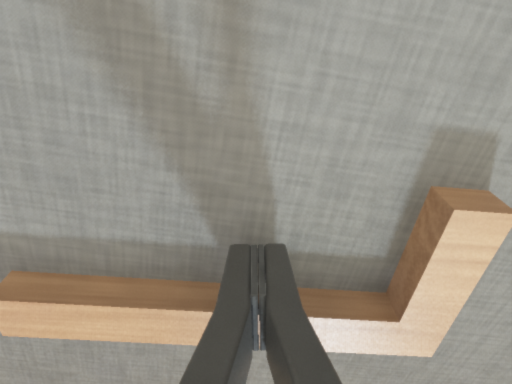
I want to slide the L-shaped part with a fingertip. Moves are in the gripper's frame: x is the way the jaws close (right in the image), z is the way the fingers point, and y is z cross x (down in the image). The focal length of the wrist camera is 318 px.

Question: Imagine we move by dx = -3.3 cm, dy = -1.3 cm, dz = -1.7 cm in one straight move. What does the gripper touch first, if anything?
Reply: Nothing

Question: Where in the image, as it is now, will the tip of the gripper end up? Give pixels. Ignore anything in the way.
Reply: [105, 292]
